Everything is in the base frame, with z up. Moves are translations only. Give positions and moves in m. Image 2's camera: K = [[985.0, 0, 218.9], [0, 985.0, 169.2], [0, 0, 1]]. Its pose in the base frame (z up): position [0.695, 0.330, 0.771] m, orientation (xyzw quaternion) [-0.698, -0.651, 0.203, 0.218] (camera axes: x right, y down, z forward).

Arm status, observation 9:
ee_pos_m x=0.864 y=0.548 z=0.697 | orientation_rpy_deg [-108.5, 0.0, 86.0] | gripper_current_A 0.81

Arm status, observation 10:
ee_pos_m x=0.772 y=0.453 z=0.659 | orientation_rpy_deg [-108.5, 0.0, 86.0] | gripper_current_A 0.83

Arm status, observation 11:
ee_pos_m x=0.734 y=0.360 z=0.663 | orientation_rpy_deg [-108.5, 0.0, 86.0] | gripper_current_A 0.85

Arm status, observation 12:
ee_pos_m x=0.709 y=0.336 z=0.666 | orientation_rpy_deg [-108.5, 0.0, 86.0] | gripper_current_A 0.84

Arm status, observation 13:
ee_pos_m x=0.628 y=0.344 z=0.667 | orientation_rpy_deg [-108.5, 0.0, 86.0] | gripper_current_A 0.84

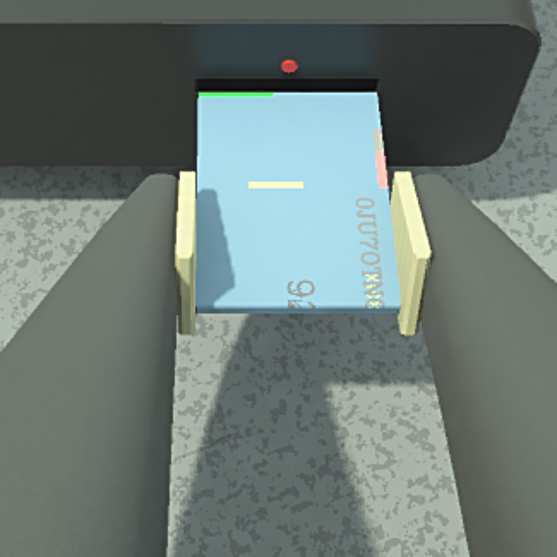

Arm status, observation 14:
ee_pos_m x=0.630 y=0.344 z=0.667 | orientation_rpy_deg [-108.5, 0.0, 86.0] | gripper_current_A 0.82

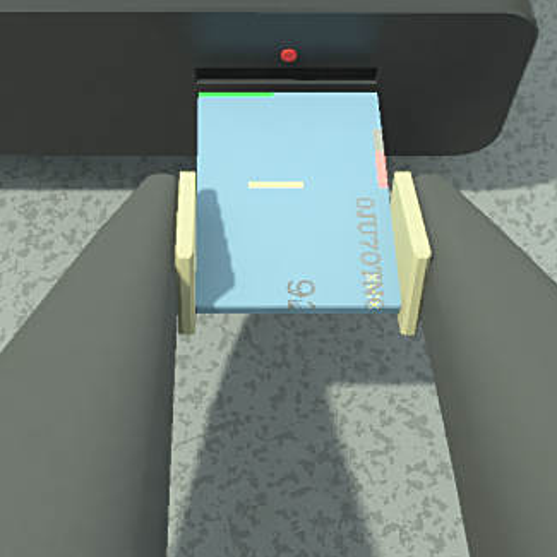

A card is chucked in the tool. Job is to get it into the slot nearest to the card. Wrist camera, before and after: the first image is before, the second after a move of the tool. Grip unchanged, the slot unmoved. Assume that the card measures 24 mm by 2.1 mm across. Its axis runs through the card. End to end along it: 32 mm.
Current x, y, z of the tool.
x=0.630 y=0.344 z=0.667
